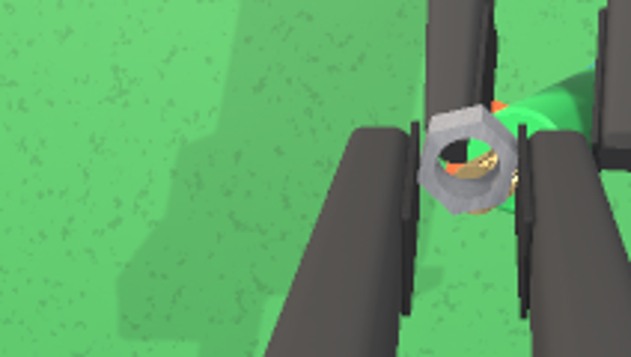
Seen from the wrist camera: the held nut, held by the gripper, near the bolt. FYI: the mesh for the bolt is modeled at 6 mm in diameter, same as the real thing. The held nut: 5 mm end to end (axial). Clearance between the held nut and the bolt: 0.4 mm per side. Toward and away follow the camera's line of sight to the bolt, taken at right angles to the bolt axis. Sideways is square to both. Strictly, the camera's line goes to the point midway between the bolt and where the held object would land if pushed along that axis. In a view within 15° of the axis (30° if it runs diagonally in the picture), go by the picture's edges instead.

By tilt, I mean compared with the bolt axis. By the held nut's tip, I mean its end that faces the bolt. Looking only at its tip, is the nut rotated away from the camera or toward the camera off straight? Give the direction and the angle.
Away from the camera, 9°
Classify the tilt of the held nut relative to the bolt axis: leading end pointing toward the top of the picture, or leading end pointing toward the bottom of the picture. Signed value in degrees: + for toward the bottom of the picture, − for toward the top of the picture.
-20
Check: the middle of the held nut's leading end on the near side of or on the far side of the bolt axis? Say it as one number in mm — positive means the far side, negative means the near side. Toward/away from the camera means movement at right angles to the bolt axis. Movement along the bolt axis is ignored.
-2.7
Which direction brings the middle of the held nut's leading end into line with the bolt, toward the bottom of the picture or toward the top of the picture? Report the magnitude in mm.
down, 4.0 mm
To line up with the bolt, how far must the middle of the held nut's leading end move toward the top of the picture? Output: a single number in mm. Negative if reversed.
-4.0
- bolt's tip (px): [473, 189]
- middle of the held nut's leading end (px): [468, 149]
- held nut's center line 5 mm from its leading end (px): [467, 168]
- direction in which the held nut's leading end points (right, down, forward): [0.01, -0.33, 0.94]
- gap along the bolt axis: 2.4 mm
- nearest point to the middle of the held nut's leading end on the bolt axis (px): [466, 194]
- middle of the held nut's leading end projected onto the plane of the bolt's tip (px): [474, 146]
